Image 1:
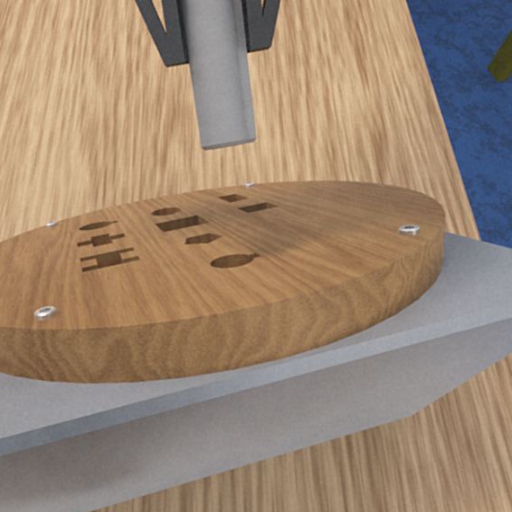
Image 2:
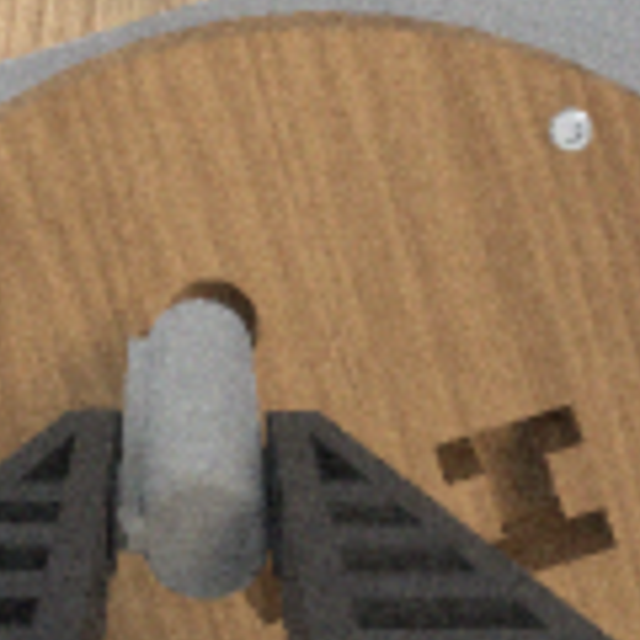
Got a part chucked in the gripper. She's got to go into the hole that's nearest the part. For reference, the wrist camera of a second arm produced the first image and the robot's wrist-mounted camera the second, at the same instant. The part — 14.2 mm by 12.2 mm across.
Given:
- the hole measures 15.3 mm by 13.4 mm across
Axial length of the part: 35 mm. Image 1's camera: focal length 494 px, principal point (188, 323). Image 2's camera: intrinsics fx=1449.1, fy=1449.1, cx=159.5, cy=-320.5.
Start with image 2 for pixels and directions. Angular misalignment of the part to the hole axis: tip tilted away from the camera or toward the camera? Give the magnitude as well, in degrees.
toward, 6°
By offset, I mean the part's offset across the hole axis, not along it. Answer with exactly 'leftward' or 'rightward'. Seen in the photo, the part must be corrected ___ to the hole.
rightward
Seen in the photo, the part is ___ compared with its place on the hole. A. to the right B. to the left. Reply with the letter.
B
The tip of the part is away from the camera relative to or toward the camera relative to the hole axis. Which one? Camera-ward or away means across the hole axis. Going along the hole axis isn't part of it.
toward
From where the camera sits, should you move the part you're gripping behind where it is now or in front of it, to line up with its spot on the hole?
Behind
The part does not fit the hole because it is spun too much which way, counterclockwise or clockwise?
clockwise
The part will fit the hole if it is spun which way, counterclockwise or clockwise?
counterclockwise
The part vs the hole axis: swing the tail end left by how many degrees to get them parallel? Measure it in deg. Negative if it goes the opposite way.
1
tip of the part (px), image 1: (225, 146)
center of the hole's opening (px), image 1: (232, 260)
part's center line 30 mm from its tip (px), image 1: (207, 15)
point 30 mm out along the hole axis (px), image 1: (219, 157)
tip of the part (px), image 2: (198, 348)
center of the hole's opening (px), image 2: (211, 328)
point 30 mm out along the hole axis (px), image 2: (214, 424)
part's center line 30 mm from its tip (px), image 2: (204, 505)
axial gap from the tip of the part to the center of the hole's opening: 33.4 mm
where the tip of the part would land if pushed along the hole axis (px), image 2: (197, 253)
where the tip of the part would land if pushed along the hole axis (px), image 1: (239, 270)
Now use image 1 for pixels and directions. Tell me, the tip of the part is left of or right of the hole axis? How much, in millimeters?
right, 1.9 mm
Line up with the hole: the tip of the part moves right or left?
left
